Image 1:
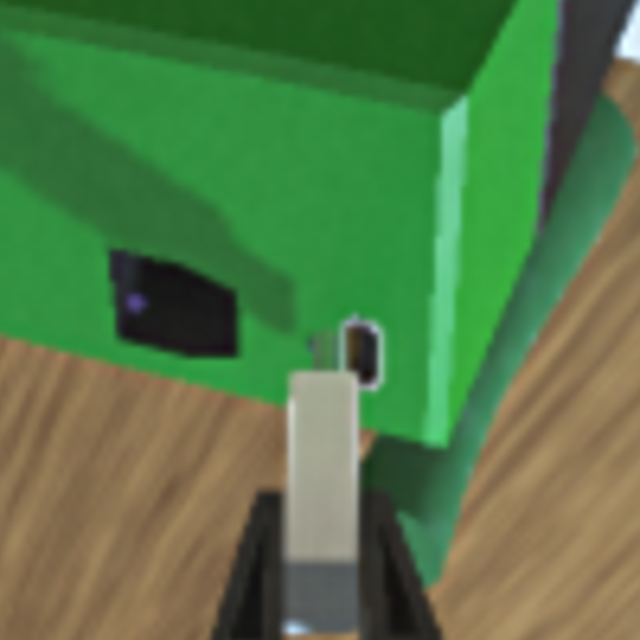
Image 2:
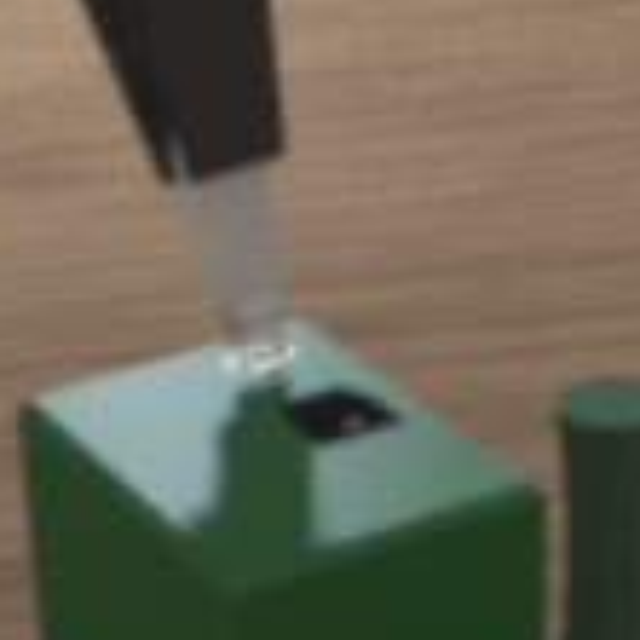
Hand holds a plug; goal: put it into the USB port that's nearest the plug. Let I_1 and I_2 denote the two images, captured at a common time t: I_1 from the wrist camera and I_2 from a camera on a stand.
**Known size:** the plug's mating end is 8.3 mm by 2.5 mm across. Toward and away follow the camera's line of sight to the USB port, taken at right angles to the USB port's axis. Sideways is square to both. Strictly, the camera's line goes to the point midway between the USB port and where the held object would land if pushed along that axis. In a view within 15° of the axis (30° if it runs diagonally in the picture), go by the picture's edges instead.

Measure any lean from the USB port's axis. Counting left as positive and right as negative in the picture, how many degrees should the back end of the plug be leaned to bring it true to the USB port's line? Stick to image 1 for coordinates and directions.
18°

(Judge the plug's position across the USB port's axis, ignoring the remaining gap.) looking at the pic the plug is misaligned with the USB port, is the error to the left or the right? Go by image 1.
to the left

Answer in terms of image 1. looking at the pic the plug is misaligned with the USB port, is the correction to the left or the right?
to the right

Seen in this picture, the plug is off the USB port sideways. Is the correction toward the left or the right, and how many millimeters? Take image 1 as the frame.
Toward the right, 2.9 mm
